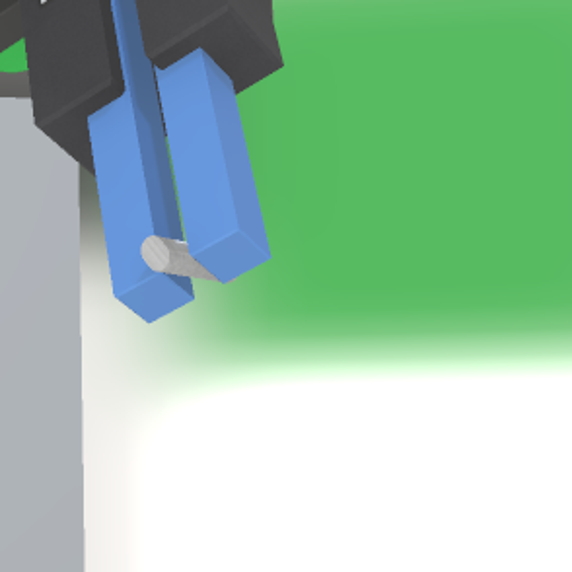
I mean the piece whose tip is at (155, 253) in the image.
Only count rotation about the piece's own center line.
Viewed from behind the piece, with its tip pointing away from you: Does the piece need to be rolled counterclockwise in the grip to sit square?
yes
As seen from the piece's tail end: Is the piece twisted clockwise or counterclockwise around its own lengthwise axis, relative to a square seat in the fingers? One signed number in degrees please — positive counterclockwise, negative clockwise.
-18.2
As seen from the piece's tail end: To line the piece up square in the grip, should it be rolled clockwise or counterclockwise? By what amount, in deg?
18.2° counterclockwise
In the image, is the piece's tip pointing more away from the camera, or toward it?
toward
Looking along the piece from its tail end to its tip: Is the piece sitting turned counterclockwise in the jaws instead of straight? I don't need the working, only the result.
no
